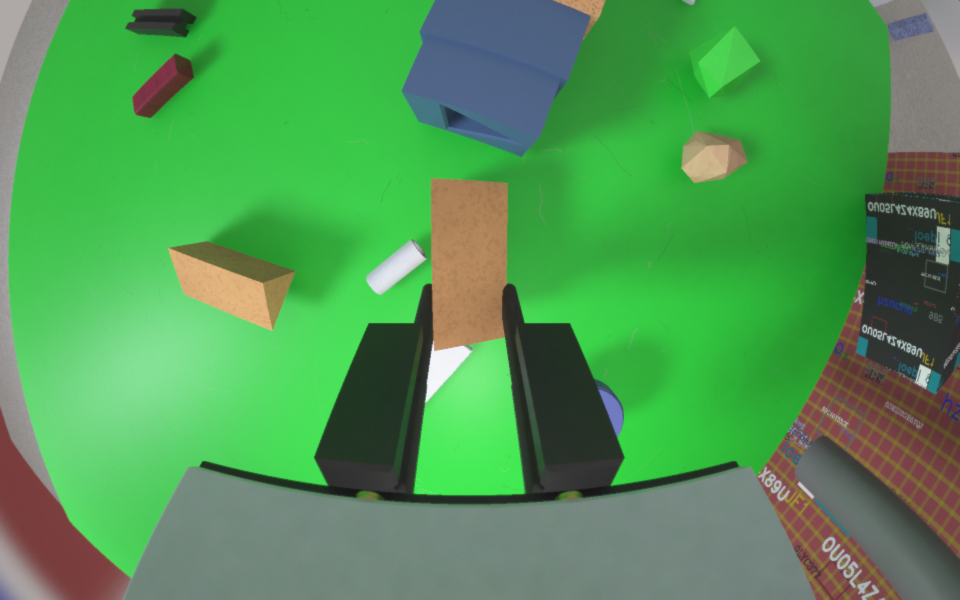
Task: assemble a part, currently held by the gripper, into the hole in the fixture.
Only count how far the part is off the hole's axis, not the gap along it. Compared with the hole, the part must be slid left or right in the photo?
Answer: Left
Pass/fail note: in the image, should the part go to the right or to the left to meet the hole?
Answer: To the left
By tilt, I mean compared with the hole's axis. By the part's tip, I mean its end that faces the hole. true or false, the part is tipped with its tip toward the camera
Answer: false
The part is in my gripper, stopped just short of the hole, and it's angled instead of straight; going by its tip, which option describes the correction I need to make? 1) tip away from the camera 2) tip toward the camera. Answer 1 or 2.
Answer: 2
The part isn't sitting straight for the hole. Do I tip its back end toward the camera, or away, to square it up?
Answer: Away
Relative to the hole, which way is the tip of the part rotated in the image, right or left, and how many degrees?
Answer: Left, 20 degrees
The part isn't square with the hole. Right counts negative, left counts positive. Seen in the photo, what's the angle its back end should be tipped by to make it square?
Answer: 20°
